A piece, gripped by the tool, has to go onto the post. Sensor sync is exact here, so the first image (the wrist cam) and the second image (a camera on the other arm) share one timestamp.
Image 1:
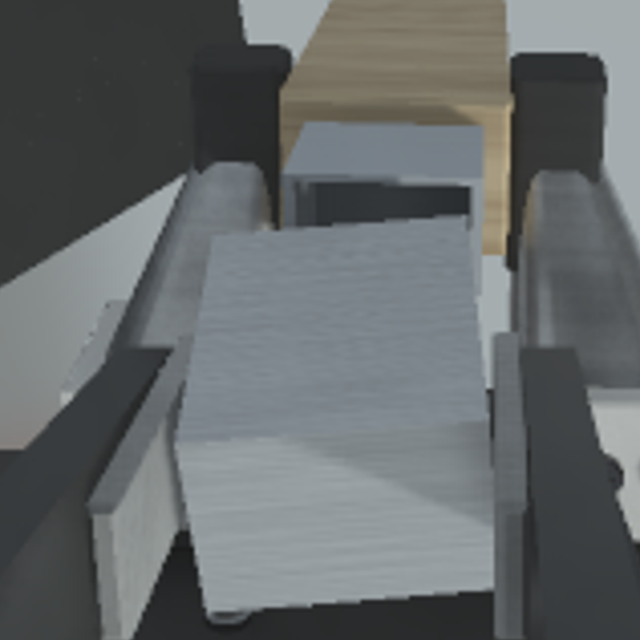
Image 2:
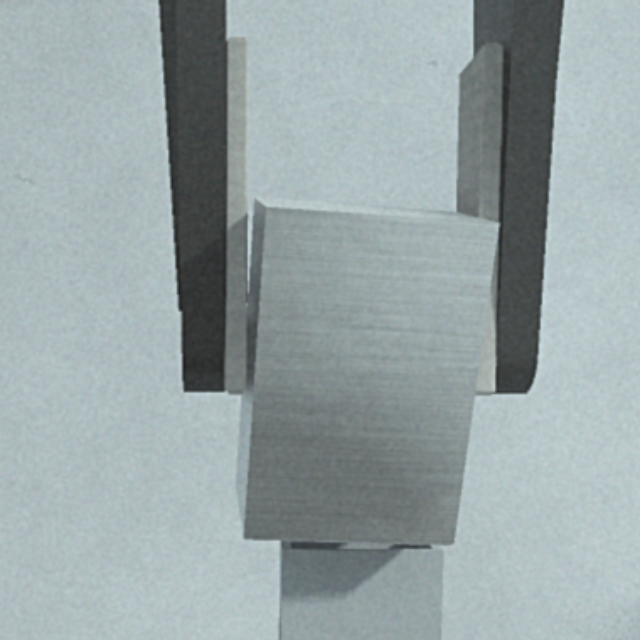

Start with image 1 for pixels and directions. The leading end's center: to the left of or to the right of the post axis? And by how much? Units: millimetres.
left, 1.6 mm
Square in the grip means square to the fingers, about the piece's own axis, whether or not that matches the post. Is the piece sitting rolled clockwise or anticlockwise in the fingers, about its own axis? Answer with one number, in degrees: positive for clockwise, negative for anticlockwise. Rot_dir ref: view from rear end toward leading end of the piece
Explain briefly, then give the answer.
Across its leading end, its midline runs from (225, 309) to (472, 290)
Square in the fingers, that would run from (225, 303) to (472, 296)
So it's rolled about 3° anticlockwise
=> -3
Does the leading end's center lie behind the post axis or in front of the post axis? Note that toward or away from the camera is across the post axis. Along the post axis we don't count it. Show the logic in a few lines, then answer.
Image 1: leading end at (349, 299), post at (383, 235)
Image 2: leading end at (337, 514), post at (357, 537)
Let g be the gap along the axis, d the offset away from image 1's camera, and s the offset to the right in image 1
s ≈ -1.6 mm
In image 1 it looks 5.9 mm out along the axis: 0.29 g + 0.96 d + 0.02 s = 5.9
In image 2 it looks 2.3 mm out along the axis: 0.97 g - 0.26 d - 0.03 s = 2.3
Solving: g = 3.7 mm, d = 5.1 mm
=> behind
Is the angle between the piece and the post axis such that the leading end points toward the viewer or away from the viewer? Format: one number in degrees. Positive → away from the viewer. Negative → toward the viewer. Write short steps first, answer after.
Leading end at (349, 299)
30 mm back along its center line: (344, 504)
If it were straight, that would be at (315, 441)
The difference has a component of 58.2 px away from the viewer
At about 13.06 px/mm, that's 58.2 / 13.06 = 4.5 mm
Its rear end leans asin(4.5 / 30) = 9° that way, so its leading end points toward the viewer
=> -9
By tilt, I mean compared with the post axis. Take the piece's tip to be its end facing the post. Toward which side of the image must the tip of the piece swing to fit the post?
Right
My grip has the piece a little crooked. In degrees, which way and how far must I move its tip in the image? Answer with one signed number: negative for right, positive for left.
-6°
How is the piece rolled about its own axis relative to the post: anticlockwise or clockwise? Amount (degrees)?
anticlockwise, 5°
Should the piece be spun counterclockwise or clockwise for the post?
Clockwise
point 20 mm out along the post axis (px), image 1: (367, 312)
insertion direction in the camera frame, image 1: [0.00, -0.38, 0.92]
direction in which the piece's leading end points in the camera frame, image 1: [-0.06, -0.53, 0.85]
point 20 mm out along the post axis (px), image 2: (361, 358)
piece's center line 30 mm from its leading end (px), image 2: (366, 228)
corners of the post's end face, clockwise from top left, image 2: (280, 525), (425, 526), (443, 550), (281, 550)
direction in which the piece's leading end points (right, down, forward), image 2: [-0.07, 0.96, 0.27]
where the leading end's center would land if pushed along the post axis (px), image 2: (337, 548)
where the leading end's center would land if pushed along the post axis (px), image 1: (352, 286)
